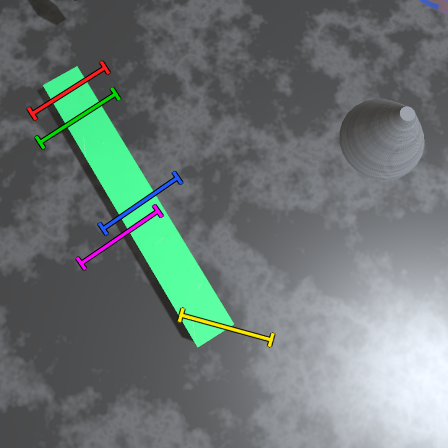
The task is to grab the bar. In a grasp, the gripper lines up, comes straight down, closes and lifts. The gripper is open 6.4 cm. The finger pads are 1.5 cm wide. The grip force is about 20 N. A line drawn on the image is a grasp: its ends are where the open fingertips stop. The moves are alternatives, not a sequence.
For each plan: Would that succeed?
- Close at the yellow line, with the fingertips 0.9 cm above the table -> No
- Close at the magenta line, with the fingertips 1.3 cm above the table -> No
